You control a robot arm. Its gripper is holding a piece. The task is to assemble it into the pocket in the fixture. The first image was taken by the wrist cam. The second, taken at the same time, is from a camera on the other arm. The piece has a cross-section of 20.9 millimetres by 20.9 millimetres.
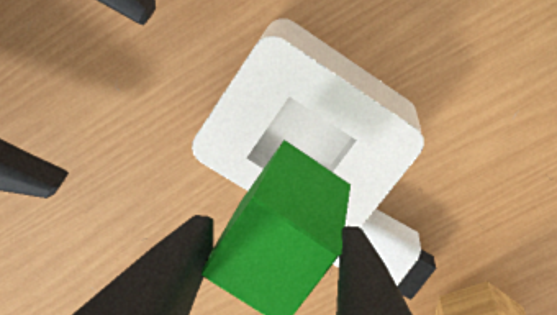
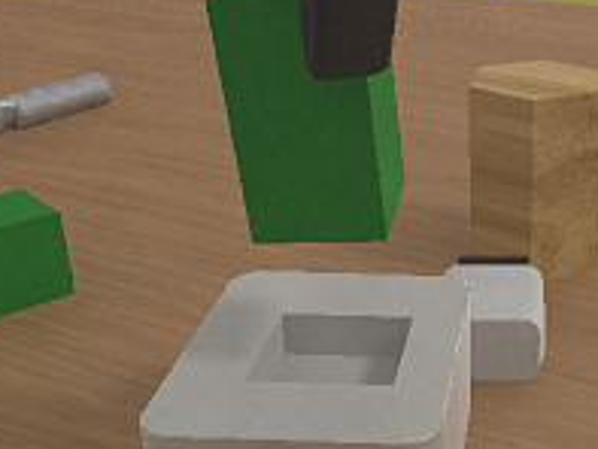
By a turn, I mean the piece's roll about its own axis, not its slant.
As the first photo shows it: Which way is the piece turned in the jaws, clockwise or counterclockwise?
clockwise
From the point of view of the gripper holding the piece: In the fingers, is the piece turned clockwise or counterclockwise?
clockwise
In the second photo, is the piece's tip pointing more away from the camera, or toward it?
away
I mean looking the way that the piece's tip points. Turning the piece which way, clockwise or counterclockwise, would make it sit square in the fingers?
counterclockwise
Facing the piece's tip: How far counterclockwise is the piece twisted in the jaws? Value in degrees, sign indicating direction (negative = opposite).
30
